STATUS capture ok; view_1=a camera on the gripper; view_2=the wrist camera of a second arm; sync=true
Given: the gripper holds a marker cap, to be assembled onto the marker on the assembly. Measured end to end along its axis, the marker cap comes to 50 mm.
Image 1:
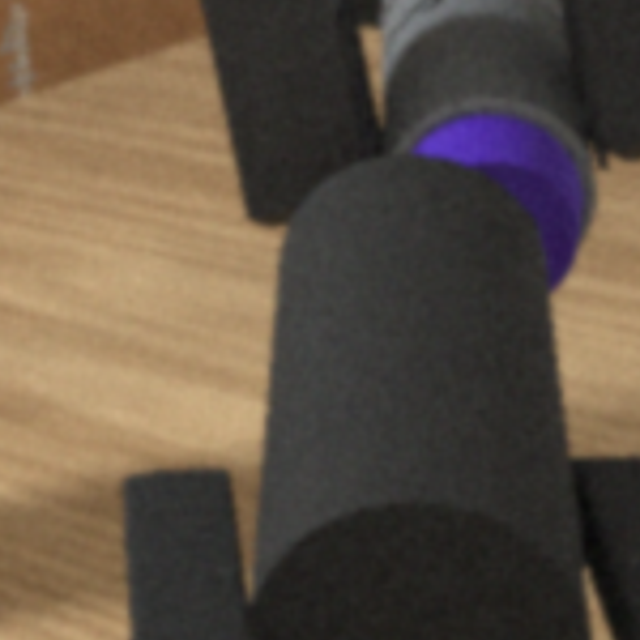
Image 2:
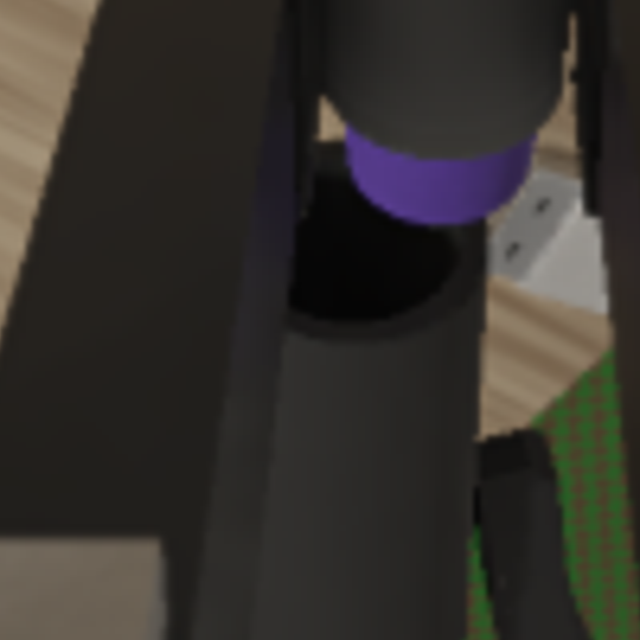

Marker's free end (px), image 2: [437, 203]
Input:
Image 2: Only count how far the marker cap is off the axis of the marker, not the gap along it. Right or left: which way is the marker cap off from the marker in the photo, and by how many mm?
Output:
Left, 5.9 mm
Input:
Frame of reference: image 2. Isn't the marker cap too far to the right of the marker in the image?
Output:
No
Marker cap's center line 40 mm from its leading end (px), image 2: [352, 560]
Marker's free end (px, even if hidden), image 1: [495, 267]
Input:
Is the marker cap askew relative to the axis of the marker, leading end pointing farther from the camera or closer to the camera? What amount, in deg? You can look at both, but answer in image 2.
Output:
0°
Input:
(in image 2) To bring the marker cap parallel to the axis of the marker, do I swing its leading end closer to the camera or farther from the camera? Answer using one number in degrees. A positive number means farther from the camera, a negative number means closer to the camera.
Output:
0
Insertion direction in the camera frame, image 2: [0.03, -0.79, -0.61]
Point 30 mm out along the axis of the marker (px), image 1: [512, 469]
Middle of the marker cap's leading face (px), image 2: [353, 235]
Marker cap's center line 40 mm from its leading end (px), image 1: [416, 560]
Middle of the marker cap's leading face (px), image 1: [411, 273]
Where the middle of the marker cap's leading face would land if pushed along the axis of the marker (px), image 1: [410, 263]
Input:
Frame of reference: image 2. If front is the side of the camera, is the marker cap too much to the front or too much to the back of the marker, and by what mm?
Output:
Too much to the front, 1.5 mm.
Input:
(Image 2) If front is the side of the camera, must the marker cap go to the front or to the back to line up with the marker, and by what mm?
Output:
To the back, 1.5 mm.
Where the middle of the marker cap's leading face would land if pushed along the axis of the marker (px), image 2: [353, 218]
